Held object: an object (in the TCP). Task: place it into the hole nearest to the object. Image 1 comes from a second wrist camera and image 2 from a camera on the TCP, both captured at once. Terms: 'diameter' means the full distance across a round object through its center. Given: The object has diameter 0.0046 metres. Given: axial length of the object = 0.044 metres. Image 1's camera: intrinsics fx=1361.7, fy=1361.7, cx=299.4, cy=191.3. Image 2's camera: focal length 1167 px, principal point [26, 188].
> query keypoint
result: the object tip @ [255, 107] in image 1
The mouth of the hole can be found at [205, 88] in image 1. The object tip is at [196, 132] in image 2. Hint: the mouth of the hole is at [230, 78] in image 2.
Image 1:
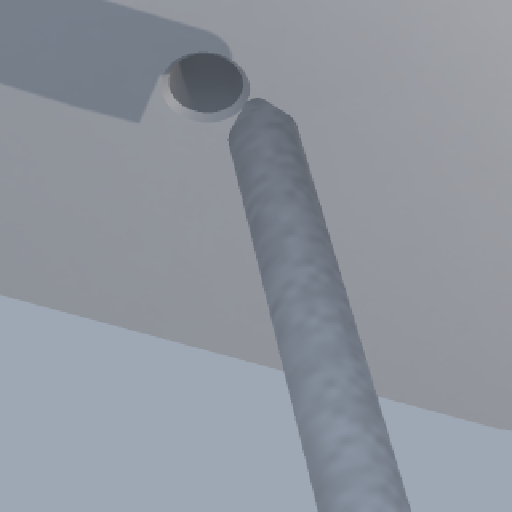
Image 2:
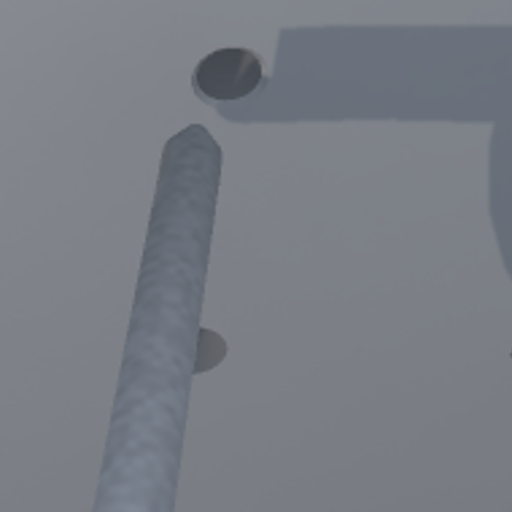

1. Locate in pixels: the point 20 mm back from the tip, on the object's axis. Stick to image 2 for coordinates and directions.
[164, 325]
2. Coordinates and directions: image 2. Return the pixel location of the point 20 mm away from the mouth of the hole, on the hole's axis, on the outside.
[269, 260]
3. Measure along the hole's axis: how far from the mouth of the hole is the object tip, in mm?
3.7 mm
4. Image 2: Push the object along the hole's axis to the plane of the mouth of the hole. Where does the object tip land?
[191, 103]
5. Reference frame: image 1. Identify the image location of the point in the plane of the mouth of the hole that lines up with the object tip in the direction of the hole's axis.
[256, 74]
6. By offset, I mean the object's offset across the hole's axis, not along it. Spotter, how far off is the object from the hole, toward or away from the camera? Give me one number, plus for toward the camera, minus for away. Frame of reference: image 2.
-1.7 mm
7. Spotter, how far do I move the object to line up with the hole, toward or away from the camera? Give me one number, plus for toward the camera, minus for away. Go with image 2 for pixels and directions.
+1.7 mm
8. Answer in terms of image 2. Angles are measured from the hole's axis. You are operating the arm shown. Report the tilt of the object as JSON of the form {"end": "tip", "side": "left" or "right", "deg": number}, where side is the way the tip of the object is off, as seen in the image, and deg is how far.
{"end": "tip", "side": "right", "deg": 12}
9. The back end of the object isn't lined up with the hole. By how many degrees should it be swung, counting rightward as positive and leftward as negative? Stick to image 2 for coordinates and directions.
+12°
